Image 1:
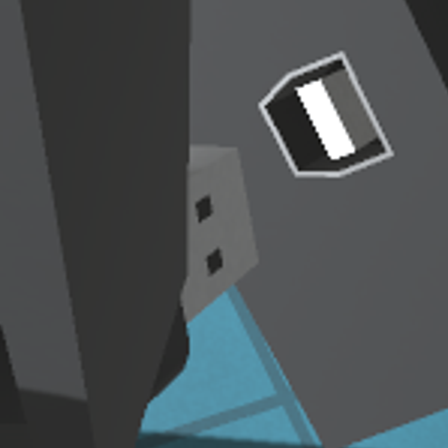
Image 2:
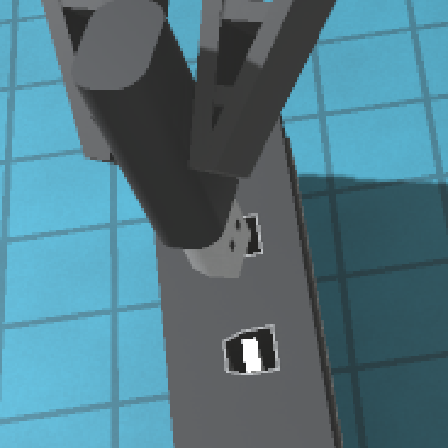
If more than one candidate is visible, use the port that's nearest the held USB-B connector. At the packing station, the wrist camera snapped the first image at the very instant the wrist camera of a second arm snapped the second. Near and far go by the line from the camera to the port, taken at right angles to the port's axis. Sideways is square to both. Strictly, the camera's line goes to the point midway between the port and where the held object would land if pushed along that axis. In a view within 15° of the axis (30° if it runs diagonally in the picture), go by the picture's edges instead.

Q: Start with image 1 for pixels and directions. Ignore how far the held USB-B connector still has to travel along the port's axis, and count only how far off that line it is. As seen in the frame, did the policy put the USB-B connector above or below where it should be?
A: Below

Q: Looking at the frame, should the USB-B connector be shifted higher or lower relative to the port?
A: Higher

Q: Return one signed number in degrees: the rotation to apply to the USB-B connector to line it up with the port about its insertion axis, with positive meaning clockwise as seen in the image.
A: -21
